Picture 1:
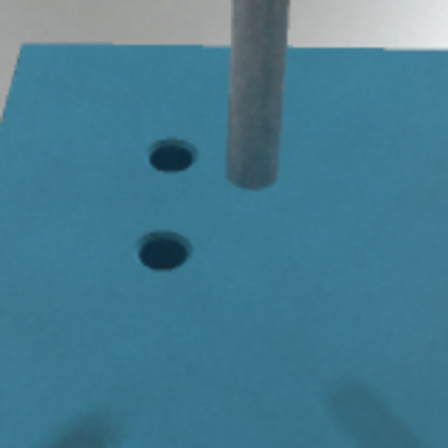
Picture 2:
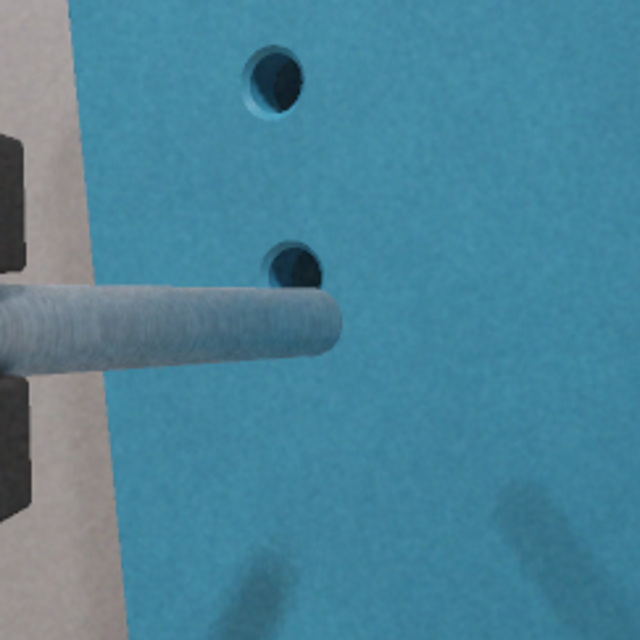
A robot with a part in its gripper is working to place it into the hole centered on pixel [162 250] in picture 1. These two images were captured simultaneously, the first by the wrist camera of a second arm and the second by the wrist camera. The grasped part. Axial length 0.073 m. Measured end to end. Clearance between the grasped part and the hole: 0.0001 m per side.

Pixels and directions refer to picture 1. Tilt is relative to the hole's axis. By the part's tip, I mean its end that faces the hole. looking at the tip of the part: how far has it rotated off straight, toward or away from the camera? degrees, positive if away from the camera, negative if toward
-3°

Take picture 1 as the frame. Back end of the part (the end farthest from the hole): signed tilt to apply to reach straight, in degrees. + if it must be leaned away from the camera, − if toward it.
-3°

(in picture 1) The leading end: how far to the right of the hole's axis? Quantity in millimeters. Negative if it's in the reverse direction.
12.4

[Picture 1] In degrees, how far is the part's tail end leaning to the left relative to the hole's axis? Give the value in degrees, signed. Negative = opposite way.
-1

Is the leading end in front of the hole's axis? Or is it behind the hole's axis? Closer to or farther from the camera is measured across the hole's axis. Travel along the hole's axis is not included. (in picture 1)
In front

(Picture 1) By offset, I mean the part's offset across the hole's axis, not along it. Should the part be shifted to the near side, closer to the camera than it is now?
No
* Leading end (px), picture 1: (252, 174)
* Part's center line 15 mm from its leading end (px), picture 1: (257, 78)
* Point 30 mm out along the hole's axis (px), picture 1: (159, 80)
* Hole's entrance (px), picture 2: (291, 277)
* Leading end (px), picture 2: (312, 322)
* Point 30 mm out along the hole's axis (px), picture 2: (142, 287)
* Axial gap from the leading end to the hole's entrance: 18.7 mm
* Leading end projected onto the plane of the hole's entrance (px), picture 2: (391, 312)
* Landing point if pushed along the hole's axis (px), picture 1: (248, 276)

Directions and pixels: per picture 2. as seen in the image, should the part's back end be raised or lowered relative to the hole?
it should be lowered.

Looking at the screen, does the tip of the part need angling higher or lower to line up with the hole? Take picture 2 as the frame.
Higher
